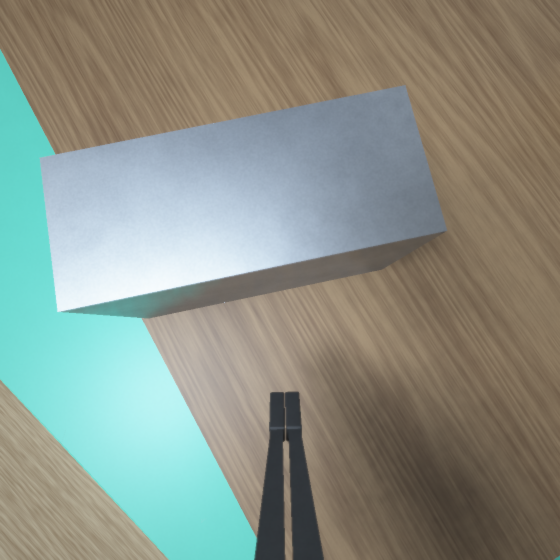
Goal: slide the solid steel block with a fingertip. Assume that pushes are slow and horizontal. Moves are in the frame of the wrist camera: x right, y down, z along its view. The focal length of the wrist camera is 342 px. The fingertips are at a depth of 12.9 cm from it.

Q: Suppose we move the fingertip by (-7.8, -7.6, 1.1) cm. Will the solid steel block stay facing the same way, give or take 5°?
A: No.

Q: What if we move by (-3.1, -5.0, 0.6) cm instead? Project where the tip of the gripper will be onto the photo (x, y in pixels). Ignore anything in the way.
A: (205, 266)

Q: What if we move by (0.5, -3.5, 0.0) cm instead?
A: (298, 306)

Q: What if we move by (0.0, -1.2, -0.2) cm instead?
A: (284, 368)

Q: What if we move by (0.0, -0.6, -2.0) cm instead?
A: (285, 399)

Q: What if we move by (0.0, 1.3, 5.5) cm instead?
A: (283, 387)

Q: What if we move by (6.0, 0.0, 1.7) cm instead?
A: (424, 384)

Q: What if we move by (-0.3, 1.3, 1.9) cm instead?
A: (276, 412)

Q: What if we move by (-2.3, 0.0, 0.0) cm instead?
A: (223, 398)
